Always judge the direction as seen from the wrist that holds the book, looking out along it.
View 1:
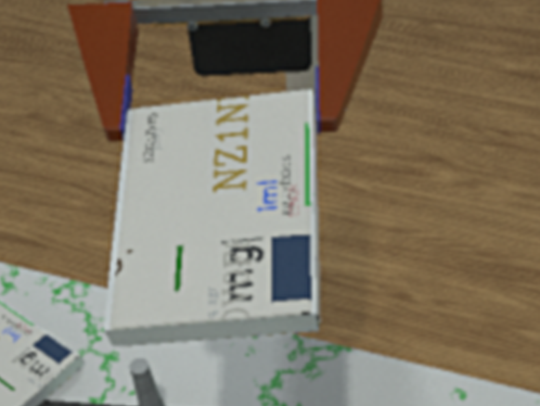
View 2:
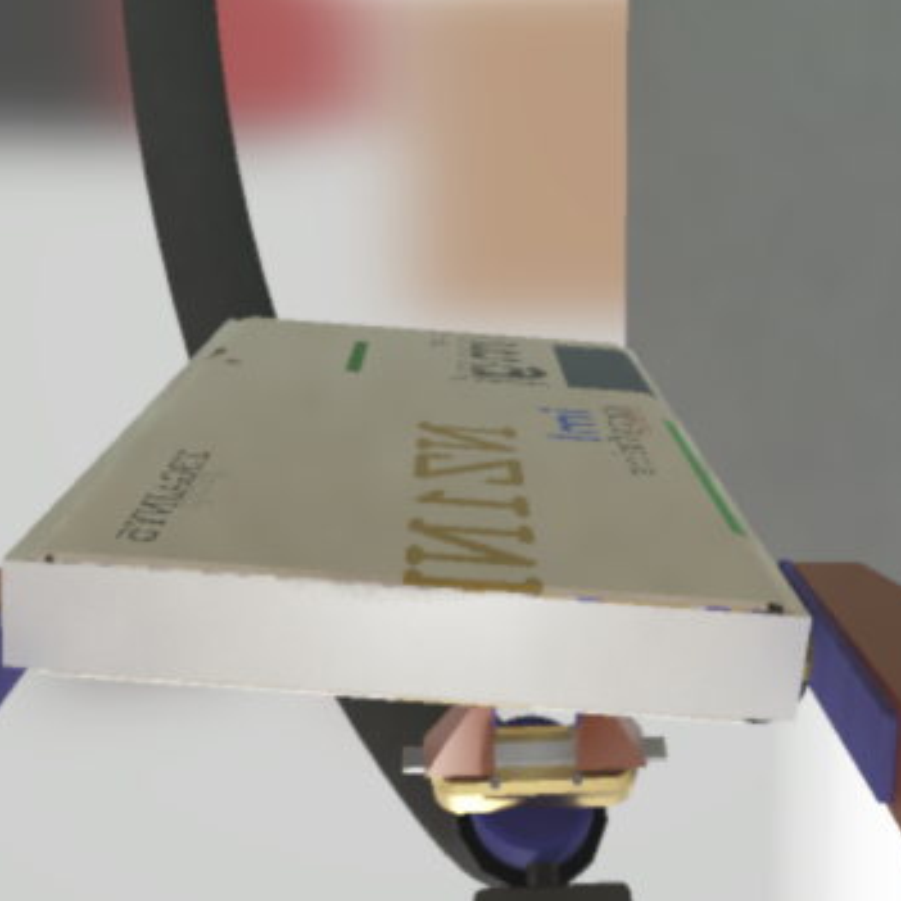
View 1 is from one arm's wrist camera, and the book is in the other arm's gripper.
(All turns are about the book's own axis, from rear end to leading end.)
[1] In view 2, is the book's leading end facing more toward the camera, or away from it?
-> away

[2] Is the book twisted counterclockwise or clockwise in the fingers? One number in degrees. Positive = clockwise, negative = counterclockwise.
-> +5

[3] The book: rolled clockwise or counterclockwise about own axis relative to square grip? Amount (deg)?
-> clockwise, 5 deg
